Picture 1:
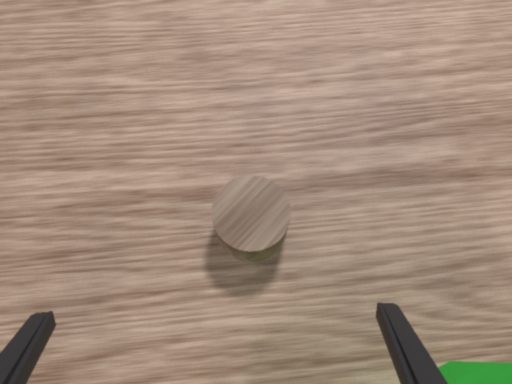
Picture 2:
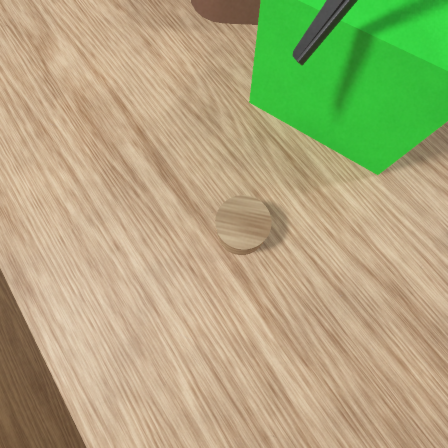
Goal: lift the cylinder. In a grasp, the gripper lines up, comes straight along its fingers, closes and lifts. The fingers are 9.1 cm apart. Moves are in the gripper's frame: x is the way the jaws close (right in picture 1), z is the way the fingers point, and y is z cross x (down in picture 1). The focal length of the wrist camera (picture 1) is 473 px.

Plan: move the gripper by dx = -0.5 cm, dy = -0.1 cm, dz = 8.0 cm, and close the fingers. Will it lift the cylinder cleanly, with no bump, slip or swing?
No.

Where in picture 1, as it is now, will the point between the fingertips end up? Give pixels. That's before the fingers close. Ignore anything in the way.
[214, 188]

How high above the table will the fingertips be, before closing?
3.1 cm

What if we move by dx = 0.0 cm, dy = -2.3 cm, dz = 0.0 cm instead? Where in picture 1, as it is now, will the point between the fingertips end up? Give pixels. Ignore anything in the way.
[211, 244]
